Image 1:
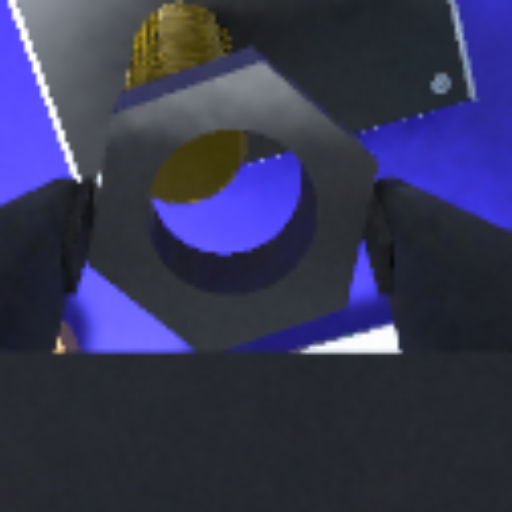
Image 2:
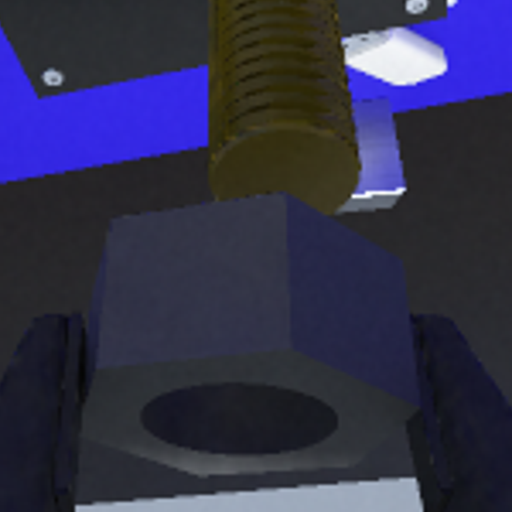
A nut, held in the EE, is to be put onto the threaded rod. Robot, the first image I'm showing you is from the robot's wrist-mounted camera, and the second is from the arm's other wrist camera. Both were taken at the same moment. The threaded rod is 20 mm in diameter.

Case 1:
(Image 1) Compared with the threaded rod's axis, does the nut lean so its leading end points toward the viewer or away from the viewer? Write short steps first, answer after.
Leading end at (225, 180)
10 mm back along its center line: (229, 199)
If it were straight, that would be at (228, 208)
The difference has a component of 9.1 px toward the viewer
At about 7.38 px/mm, that's 9.1 / 7.38 = 1.2 mm
Its back end leans asin(1.2 / 10) = 7° that way, so its leading end points away from the viewer
=> Away

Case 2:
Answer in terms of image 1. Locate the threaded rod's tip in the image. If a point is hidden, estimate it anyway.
(181, 145)

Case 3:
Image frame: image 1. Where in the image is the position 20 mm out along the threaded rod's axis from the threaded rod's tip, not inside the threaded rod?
(181, 194)

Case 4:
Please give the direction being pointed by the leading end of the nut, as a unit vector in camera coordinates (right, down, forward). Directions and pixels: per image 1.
[-0.05, -0.21, 0.98]

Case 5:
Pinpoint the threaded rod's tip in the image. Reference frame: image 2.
(284, 181)

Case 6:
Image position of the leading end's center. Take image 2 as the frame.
(238, 278)

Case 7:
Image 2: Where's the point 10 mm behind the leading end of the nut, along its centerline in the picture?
(238, 359)

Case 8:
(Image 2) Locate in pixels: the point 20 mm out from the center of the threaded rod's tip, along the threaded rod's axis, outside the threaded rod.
(293, 313)

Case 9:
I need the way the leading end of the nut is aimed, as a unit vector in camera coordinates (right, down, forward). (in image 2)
[0.05, -0.80, 0.59]

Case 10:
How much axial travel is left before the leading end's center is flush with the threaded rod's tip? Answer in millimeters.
15.4 mm

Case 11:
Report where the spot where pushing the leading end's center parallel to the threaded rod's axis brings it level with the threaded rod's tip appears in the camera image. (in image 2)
(236, 180)

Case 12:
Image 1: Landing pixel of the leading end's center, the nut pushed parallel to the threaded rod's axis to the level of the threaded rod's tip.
(222, 144)
